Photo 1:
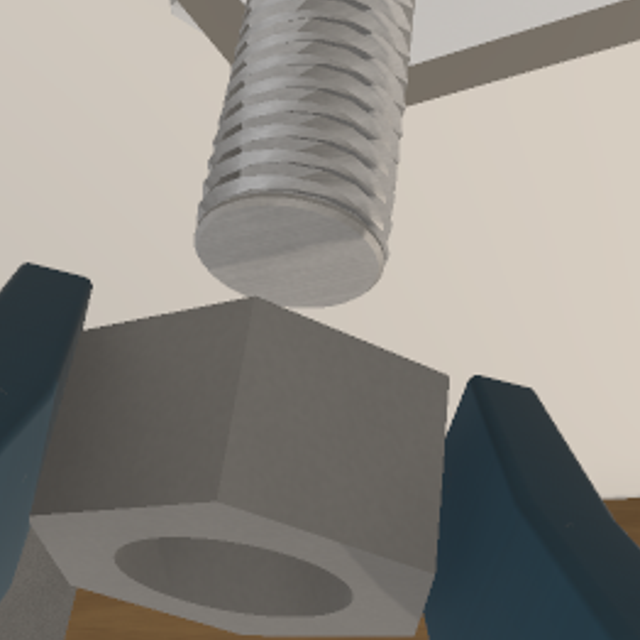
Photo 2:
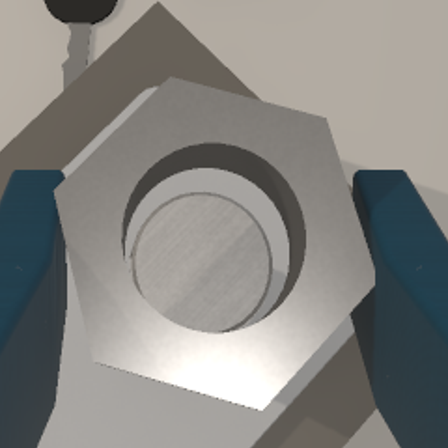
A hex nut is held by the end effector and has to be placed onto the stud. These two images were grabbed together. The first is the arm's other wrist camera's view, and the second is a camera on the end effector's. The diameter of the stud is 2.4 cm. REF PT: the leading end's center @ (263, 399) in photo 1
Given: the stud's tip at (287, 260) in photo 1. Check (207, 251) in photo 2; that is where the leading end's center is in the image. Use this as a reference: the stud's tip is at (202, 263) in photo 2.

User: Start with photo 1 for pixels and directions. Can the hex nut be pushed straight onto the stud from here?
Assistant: Yes. It's lined up and straight, so push it straight on.

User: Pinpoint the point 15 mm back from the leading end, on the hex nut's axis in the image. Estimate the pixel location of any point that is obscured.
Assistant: (241, 529)

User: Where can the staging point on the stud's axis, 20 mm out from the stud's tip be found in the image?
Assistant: (261, 411)

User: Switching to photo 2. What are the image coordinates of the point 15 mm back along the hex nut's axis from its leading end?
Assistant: (211, 239)

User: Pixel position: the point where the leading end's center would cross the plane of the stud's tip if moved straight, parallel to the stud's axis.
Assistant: (202, 263)

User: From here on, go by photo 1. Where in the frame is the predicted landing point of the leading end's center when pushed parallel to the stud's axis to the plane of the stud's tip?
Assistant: (287, 260)
